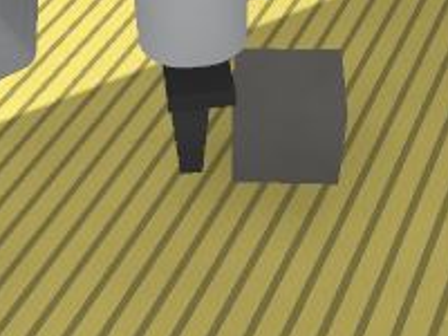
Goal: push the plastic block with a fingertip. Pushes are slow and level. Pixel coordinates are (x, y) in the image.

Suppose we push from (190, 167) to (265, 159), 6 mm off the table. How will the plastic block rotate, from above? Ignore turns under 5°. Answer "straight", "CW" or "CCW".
CCW
